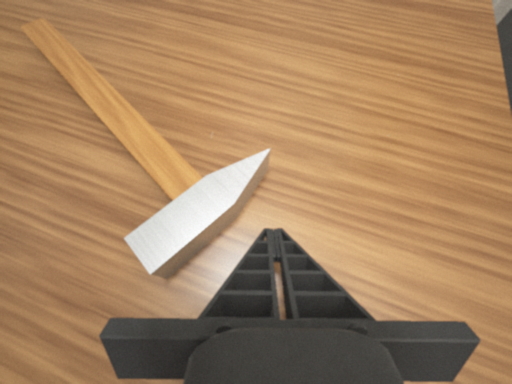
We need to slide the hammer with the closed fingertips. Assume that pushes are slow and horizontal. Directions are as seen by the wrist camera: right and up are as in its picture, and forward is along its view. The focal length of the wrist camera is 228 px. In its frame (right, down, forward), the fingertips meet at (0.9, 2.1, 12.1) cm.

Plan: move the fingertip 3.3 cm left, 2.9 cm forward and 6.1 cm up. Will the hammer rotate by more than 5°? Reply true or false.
true

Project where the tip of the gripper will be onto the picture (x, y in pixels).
(220, 132)

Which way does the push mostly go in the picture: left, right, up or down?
up

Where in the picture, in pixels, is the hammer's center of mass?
(183, 192)

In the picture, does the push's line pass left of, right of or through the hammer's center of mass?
Right of it

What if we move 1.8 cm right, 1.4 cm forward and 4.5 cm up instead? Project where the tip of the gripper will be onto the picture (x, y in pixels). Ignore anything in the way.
(301, 151)

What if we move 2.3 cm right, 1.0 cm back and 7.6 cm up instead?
(321, 78)

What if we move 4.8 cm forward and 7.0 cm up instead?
(268, 126)

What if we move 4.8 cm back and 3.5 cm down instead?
(284, 364)
